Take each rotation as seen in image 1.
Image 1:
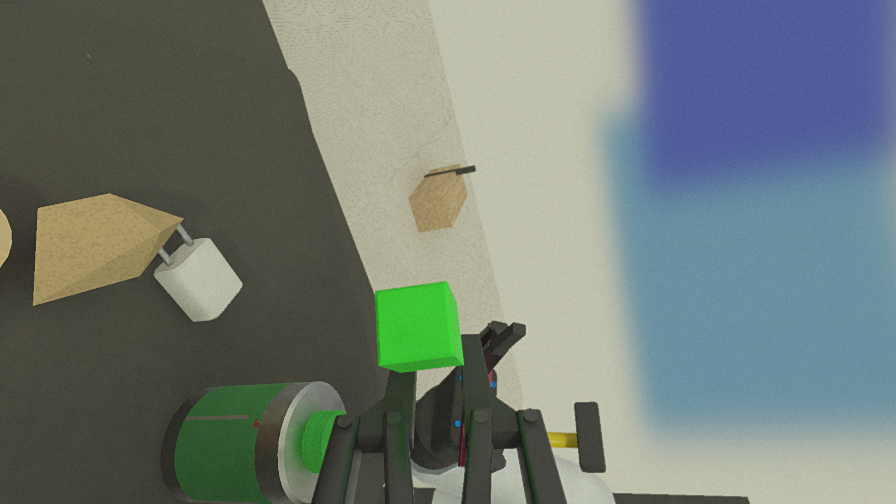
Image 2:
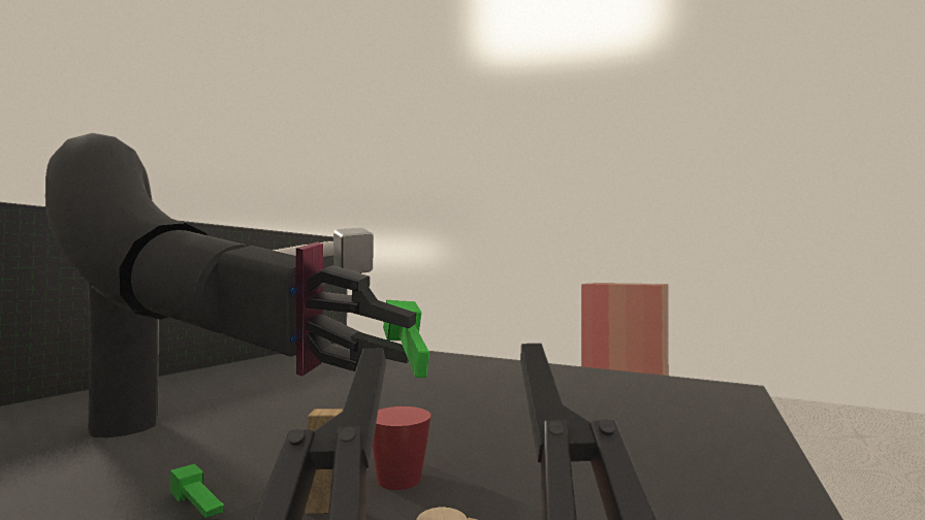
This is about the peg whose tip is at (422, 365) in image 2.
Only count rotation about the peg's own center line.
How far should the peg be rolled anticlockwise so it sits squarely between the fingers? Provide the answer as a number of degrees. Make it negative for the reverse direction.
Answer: -4
